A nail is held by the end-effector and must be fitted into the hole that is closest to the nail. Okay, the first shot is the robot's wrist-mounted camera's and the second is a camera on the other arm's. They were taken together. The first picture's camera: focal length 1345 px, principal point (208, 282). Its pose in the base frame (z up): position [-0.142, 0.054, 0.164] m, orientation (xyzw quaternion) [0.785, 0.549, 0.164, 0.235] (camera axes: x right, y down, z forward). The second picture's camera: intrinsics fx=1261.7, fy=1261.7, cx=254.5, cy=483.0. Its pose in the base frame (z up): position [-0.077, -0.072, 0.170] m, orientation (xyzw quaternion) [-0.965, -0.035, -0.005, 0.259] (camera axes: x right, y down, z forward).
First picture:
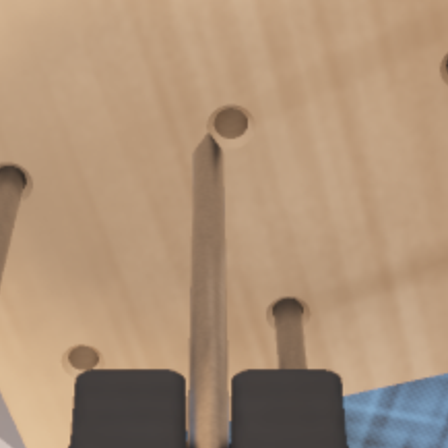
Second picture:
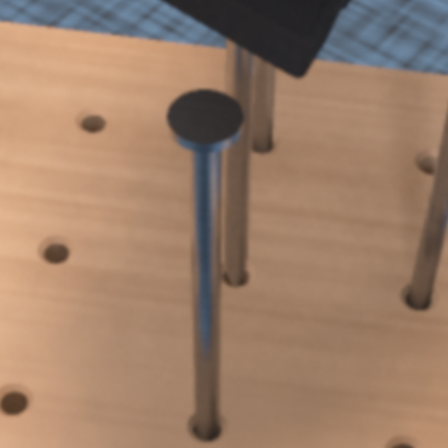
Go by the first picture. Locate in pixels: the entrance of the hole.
(231, 126)
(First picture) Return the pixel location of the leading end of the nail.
(208, 134)
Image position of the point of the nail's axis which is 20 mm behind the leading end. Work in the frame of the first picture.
(208, 236)
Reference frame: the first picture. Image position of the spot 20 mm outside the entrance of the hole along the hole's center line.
(234, 228)
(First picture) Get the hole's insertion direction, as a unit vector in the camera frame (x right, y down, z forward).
[0.00, -0.55, 0.84]
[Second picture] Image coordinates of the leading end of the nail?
(235, 287)
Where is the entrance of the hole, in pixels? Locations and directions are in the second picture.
(236, 273)
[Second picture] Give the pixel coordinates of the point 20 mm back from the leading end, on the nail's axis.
(237, 178)
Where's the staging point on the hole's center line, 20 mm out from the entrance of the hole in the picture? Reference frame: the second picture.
(239, 163)
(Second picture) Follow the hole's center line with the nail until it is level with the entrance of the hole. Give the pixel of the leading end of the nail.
(235, 287)
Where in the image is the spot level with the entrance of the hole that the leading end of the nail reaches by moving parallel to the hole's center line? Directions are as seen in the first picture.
(208, 134)
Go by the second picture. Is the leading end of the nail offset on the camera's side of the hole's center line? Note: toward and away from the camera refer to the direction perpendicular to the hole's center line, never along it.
Yes
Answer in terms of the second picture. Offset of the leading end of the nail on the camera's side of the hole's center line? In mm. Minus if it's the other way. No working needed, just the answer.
2.4
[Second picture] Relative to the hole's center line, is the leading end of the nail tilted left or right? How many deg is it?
0 degrees
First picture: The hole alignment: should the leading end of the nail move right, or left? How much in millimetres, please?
2.3 mm right
